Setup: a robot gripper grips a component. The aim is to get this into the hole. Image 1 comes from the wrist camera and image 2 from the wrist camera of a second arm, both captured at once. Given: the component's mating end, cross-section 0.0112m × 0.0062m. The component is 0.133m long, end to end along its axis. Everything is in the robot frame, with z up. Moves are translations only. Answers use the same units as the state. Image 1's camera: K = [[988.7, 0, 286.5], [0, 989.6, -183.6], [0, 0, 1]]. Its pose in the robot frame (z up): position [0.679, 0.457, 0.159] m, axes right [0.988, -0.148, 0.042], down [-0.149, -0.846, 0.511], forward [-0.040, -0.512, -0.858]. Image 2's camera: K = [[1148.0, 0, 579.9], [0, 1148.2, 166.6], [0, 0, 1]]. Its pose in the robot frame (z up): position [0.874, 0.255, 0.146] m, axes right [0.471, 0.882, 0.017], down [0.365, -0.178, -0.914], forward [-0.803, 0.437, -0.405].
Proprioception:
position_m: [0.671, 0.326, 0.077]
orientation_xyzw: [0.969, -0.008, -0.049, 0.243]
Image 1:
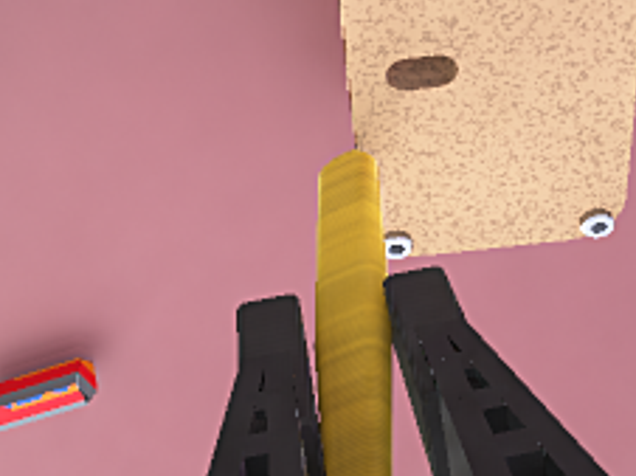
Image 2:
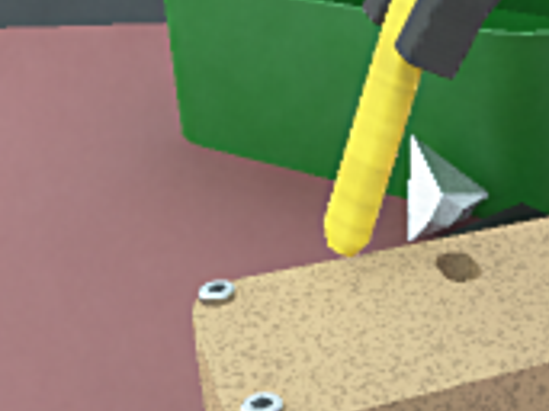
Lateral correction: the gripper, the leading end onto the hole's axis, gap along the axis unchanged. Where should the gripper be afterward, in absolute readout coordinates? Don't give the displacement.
[0.686, 0.345, 0.077]
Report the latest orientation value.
[0.969, -0.008, -0.049, 0.243]
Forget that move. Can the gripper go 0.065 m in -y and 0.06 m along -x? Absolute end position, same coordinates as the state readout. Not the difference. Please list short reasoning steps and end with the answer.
Now at [0.671, 0.326, 0.077]
Move by [-0.060, -0.065, 0.000]
x: 0.671 - 0.060 = 0.611
y: 0.326 - 0.065 = 0.261
z: 0.077 + 0.000 = 0.077
Answer: [0.611, 0.261, 0.077]
